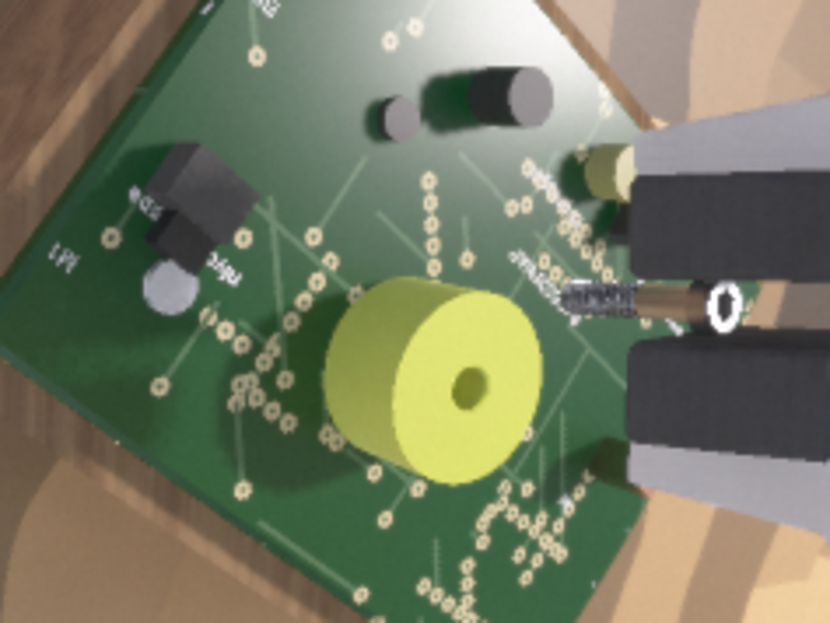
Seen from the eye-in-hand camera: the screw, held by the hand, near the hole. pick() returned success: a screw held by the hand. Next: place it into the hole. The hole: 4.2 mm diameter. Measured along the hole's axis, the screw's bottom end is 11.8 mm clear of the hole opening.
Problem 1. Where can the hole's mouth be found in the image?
[470, 389]
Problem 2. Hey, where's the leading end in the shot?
[571, 297]
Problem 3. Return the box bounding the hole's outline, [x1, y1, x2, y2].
[453, 367, 487, 410]
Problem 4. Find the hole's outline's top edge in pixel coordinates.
[476, 367]
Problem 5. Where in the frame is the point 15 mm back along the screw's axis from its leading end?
[700, 304]
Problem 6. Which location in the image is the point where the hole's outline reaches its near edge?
[454, 385]
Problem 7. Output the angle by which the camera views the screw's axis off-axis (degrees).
45 deg
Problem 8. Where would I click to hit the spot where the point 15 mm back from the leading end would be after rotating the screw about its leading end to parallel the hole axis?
[699, 323]
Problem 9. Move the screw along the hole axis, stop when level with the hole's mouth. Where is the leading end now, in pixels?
[485, 279]
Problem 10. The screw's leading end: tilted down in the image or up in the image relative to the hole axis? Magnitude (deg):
down, 5 deg
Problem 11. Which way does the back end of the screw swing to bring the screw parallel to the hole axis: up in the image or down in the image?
down
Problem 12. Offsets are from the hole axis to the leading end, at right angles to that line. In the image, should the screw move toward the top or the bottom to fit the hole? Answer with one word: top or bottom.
bottom
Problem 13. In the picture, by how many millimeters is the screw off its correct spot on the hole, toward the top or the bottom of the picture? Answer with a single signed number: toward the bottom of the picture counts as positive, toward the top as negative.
-10 mm
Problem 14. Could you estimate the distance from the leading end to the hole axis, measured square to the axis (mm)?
11 mm
